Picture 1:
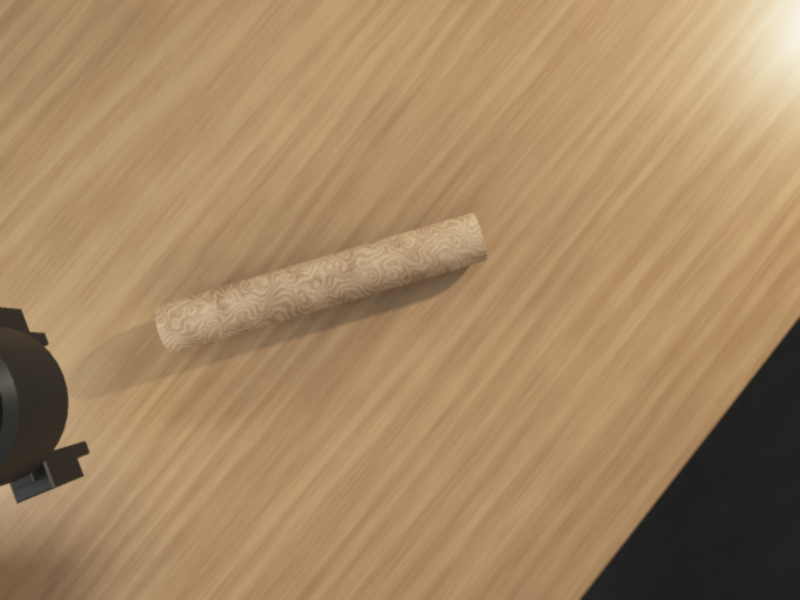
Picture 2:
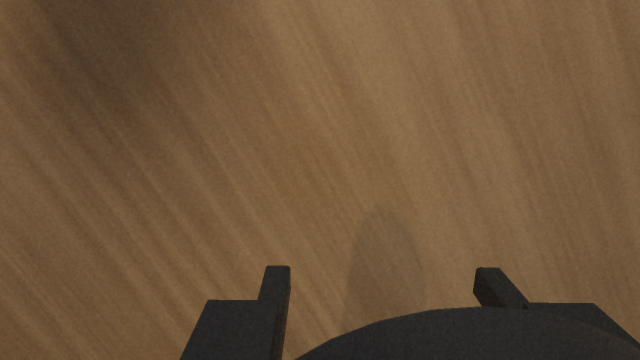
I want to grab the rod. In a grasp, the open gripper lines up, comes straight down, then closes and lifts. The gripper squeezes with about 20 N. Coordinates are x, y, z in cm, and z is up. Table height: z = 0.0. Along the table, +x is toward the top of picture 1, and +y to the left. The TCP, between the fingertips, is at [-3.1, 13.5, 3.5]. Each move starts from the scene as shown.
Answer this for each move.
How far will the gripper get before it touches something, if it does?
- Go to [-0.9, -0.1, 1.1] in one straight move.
About 6.5 cm
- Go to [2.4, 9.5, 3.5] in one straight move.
All the way
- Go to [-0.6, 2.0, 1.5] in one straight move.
About 6.4 cm
